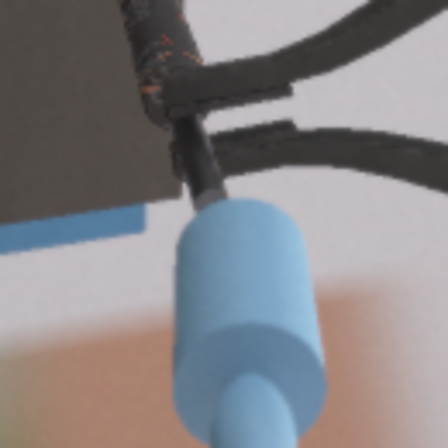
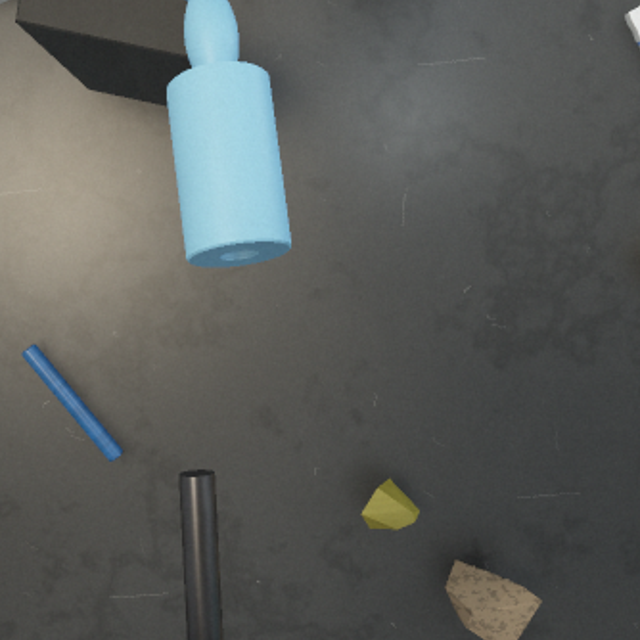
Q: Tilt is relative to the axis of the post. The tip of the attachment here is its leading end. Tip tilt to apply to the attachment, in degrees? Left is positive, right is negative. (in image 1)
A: +7°

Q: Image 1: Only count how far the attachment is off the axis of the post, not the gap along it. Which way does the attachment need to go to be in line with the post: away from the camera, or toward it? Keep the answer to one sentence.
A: It needs to go away from the camera.

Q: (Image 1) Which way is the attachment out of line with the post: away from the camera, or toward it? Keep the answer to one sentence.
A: It is out of line toward the camera.

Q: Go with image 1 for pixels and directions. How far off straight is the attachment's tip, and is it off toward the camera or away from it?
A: 3°, toward the camera

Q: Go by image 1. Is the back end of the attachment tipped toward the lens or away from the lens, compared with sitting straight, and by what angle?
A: Away from the lens, 3°

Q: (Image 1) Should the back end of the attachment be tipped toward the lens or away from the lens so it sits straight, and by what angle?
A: Toward the lens, 3°
